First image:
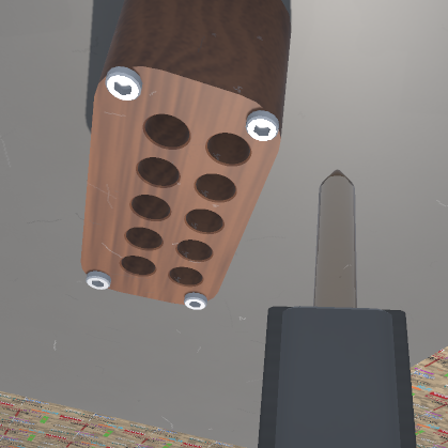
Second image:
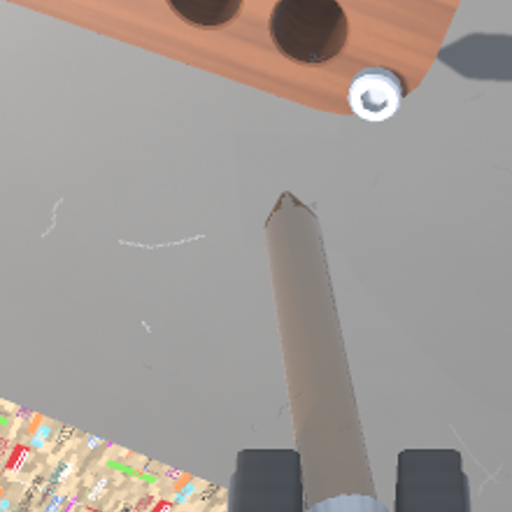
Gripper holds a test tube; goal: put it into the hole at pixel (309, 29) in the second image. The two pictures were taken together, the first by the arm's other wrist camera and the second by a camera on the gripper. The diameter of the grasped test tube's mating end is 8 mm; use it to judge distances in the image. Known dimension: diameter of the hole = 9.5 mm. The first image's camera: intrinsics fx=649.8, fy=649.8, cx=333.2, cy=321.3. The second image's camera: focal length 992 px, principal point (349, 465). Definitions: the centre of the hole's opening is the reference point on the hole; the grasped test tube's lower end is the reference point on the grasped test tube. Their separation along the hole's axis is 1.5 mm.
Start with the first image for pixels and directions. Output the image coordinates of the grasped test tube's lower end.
(337, 173)
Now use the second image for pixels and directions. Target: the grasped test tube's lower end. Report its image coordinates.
(286, 197)
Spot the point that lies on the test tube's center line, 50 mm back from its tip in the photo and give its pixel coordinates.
(335, 472)
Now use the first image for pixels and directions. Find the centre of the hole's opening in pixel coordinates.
(228, 150)
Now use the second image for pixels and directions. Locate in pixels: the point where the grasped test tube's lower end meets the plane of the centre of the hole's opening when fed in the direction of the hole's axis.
(287, 190)
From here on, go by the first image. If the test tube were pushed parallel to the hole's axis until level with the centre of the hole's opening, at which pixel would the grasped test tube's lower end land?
(337, 168)
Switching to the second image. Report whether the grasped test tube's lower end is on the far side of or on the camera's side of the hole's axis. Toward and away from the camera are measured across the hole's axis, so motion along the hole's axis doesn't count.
Far side
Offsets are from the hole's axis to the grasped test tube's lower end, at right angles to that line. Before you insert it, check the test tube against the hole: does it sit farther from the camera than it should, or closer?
Farther
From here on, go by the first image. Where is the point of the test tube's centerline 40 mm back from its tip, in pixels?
(335, 291)
